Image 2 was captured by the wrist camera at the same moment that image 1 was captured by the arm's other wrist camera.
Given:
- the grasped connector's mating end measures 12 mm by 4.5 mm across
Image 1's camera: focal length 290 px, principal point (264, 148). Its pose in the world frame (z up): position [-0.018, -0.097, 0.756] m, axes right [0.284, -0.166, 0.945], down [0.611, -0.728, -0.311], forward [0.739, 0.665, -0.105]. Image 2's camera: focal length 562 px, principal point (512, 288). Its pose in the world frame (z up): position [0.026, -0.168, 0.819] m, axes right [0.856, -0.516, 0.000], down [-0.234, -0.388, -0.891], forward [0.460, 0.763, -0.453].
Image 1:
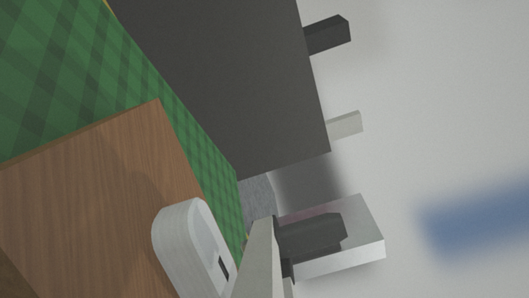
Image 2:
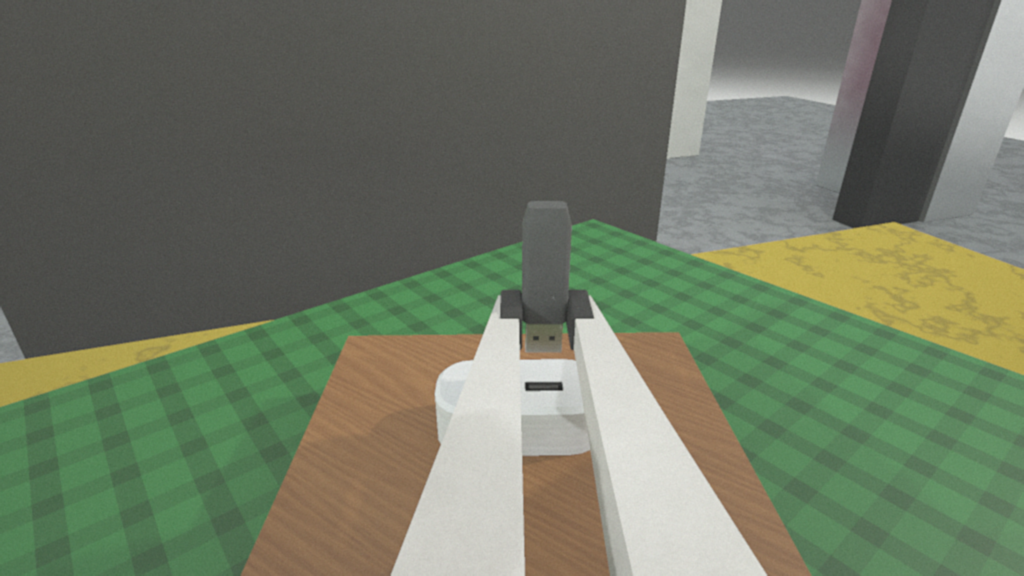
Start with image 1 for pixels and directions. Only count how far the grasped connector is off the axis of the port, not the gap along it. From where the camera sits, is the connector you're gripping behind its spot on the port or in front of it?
Behind

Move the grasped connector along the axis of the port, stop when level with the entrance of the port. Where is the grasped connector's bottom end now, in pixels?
(225, 259)

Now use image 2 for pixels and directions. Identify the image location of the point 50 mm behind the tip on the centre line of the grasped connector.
(547, 205)

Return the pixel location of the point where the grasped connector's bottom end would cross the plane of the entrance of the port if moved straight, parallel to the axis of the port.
(542, 374)

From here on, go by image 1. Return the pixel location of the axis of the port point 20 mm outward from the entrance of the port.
(263, 257)

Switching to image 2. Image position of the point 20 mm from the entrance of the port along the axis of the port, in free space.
(545, 334)

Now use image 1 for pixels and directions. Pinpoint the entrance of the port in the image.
(223, 268)

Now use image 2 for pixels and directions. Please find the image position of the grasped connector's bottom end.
(543, 349)

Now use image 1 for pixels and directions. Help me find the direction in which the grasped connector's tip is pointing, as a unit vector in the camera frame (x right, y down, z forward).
[-0.94, 0.31, 0.11]

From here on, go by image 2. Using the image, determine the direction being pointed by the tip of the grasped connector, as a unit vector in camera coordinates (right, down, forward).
[0.00, 0.89, 0.45]

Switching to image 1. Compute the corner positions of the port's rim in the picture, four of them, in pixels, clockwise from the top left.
(219, 254), (229, 274), (228, 282), (217, 262)

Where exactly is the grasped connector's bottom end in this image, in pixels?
(244, 253)

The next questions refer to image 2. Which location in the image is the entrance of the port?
(543, 386)

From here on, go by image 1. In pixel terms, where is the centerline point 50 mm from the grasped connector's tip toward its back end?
(343, 224)

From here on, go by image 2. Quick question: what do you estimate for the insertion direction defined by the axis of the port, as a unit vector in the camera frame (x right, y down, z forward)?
[0.00, 0.89, 0.45]

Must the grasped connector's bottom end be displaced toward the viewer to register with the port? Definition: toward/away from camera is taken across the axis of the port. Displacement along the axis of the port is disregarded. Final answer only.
Yes
